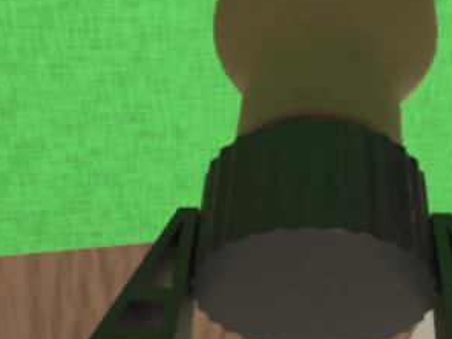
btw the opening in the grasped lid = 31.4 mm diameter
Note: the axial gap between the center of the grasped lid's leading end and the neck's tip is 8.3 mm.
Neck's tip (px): (317, 168)
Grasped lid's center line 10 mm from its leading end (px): (314, 245)
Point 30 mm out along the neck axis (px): (308, 337)
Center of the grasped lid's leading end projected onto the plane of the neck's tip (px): (317, 148)
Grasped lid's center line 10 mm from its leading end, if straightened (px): (312, 244)
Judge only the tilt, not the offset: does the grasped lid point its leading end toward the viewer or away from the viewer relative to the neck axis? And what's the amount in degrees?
1.5° toward
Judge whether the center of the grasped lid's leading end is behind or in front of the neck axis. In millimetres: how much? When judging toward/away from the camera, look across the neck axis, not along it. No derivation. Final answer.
5.7 mm in front
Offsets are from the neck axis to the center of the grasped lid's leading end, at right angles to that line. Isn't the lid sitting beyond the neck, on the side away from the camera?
No
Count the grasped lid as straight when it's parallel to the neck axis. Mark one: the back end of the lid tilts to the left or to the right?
right
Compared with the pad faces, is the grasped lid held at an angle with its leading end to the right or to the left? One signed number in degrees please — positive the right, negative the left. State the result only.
0.0
